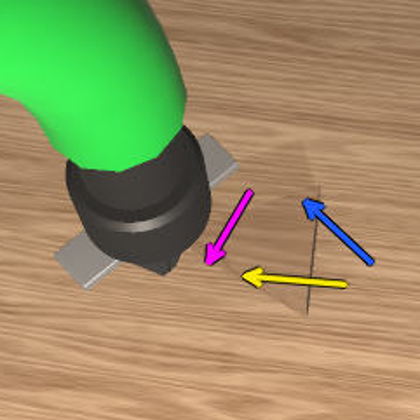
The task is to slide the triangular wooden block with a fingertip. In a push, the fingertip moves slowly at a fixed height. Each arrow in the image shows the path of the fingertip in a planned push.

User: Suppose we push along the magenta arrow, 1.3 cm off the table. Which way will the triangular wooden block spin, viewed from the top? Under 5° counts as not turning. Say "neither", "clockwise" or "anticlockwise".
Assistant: anticlockwise
